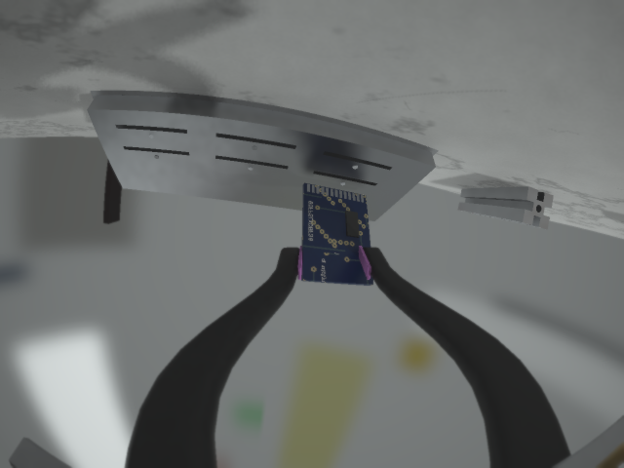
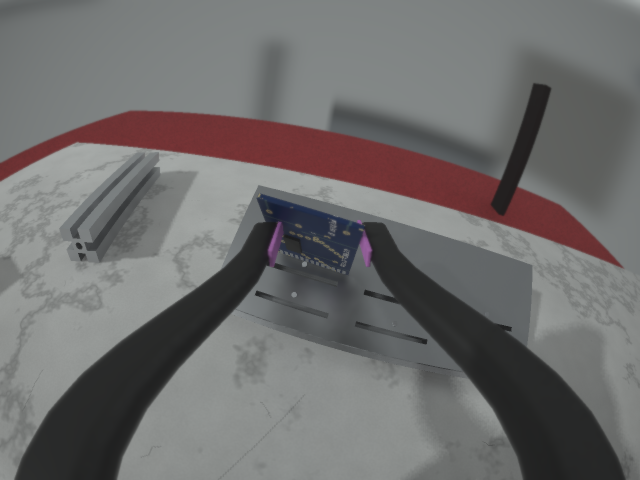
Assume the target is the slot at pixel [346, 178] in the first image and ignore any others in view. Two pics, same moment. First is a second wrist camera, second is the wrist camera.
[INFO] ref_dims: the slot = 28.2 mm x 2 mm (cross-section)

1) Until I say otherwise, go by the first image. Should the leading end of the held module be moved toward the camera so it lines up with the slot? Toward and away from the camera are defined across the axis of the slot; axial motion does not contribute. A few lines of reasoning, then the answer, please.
The first image: leading end at [335, 189], slot at [346, 178]
The second image: leading end at [312, 261], slot at [301, 273]
Let g be the gap along the axis, d the offset away from the first image's camera, and s the offset to the right in the first image
s ≈ -4.8 mm
In the first image it looks 4.4 mm out along the axis: 0.82 g + 0.57 d + 0.01 s = 4.4
In the second image it looks 3.4 mm out along the axis: 0.28 g + 0.95 d + 0.11 s = 3.4
Solving: g = 3.2 mm, d = 3.2 mm
Final answer: Yes
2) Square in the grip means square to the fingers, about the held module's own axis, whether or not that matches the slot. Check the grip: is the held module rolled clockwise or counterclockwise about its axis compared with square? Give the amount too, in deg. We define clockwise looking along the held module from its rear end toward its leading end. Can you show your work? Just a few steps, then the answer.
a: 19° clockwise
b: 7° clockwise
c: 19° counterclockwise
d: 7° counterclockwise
Across its leading end, its midline runs from [303, 183] to [364, 195]
Square in the fingers, that would run from [301, 189] to [368, 190]
So it's rolled about 19° clockwise
Final answer: a
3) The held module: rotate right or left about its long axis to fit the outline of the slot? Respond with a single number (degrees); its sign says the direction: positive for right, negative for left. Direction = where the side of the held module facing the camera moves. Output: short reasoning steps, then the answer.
Across its leading end, its midline runs from [303, 183] to [364, 195]
Matched to the slot, that would run from [303, 184] to [365, 195]
So it's rolled about 2° right
Final answer: -2
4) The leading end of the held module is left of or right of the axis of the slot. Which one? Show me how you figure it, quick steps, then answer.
Leading end at [335, 189], slot at [346, 178]
Gap along the axis ≈ 3.2 mm
Pushed straight in, it lands at [335, 183]
Its miss has a component of 11.5 px left
Scale that way ≈ 2.41 px/mm
Offset = 11.5 / 2.41 = 4.8 mm
Final answer: Left
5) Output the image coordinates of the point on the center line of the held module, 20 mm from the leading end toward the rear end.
[337, 234]
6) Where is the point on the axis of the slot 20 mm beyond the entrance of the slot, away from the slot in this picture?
[349, 222]
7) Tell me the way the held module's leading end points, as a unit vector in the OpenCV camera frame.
[0.00, -0.92, 0.40]
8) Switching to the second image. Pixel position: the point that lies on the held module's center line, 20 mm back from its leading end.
[311, 241]
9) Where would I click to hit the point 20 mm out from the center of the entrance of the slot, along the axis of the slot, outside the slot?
[297, 256]
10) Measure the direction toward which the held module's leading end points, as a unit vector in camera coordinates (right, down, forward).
[0.00, 0.39, 0.92]
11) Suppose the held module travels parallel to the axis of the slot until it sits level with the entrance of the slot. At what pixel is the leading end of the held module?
[313, 264]
